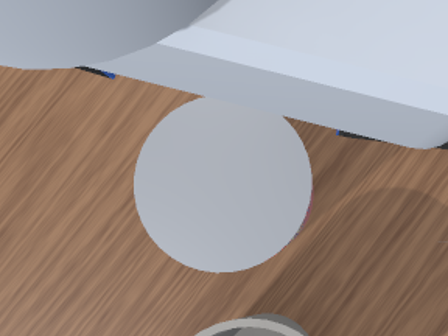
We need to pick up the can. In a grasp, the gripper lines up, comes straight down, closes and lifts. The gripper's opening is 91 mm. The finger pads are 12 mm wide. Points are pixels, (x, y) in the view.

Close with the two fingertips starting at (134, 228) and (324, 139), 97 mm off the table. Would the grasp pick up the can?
Yes
